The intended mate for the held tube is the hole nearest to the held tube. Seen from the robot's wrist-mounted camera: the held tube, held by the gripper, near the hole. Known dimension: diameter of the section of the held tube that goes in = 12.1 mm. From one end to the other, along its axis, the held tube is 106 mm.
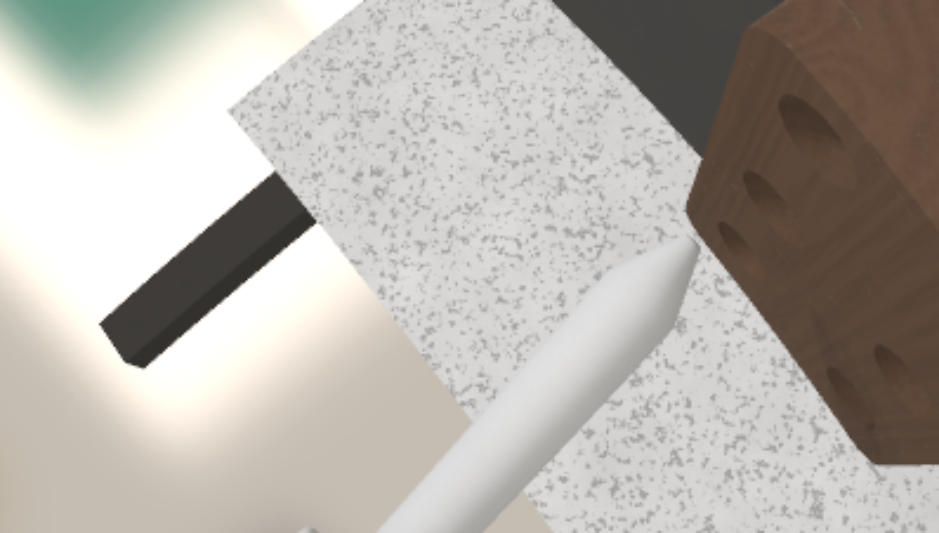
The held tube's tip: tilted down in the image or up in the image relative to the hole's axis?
up
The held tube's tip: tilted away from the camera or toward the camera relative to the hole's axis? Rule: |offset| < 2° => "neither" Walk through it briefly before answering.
If it were straight, the held tube would be seen about 77° from end-on
It's seen about 94° from end-on
Its rear end leans 94 - 77 = 17° away from the camera, so its tip points toward the camera
Answer: toward
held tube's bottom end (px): (692,240)
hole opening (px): (772,208)
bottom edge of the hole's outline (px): (800,245)
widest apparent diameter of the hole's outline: 94 px
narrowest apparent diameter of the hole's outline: 26 px
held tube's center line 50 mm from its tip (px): (467,489)
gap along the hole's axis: 12.4 mm
